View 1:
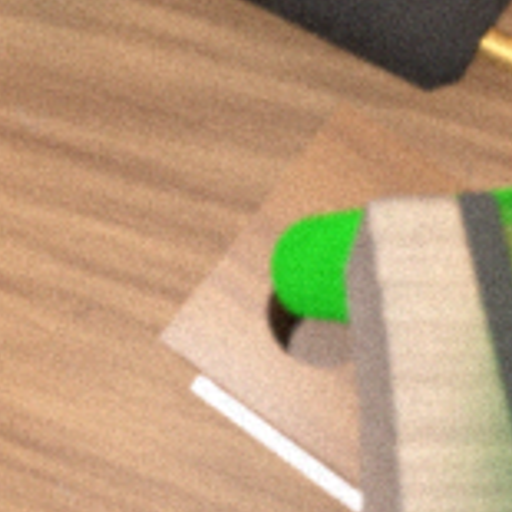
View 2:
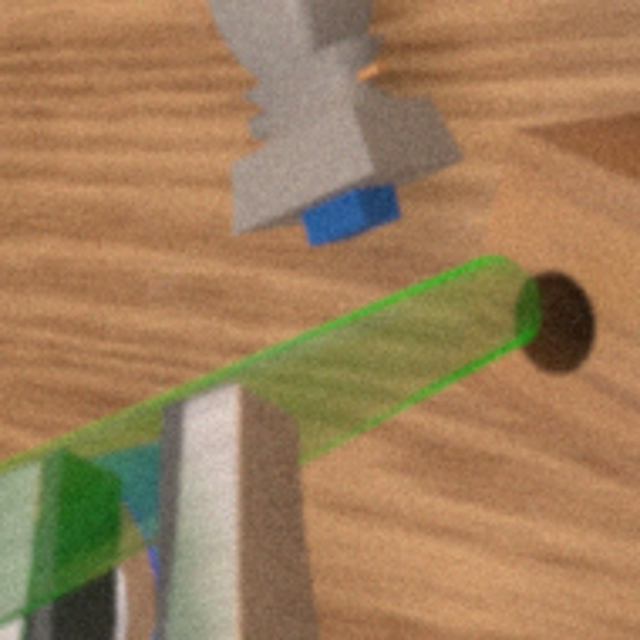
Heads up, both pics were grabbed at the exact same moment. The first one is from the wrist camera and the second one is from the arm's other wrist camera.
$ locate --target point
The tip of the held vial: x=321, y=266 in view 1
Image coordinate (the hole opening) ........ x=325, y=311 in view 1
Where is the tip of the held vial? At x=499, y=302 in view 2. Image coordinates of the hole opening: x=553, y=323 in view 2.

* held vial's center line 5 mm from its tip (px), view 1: x=335, y=266
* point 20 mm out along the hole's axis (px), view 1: x=317, y=281
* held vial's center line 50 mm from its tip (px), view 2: x=213, y=440
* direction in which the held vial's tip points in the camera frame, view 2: [0.51, -0.33, 0.79]
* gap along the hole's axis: 6.5 mm
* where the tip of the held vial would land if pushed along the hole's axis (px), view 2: x=544, y=292
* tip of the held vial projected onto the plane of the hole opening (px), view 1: x=324, y=277
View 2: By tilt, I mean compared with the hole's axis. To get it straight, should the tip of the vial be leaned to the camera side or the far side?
Lean it 15° to the camera side.
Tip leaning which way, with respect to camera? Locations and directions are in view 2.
Away from the camera.
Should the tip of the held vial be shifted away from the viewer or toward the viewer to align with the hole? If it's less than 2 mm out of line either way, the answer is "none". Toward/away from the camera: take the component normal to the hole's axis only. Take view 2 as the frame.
none
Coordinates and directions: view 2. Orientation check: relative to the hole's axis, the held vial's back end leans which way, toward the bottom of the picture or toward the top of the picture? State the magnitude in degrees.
down, 6 degrees
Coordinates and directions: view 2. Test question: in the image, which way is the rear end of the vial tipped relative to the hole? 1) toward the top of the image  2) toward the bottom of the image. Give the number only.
2
